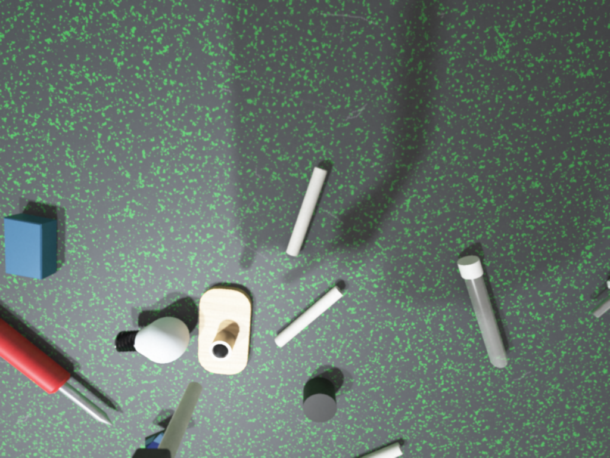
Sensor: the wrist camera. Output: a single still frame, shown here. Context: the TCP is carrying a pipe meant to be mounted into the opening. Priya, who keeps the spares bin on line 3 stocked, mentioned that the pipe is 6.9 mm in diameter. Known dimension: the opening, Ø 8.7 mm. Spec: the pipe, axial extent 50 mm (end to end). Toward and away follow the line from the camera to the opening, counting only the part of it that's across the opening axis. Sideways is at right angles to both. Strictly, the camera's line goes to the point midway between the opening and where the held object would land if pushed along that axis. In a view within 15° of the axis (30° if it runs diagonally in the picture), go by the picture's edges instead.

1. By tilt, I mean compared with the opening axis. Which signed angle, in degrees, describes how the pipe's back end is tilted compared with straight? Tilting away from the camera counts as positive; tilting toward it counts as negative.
+3.5°

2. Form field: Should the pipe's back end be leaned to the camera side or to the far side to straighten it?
The back end should be leaned 3.5° to the camera side.

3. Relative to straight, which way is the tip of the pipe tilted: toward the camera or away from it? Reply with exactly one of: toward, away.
toward

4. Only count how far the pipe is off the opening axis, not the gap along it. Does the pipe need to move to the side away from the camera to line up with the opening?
Yes

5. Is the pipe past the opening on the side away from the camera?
No

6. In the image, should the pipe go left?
No

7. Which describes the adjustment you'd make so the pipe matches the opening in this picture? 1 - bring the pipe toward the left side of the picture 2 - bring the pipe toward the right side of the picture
2
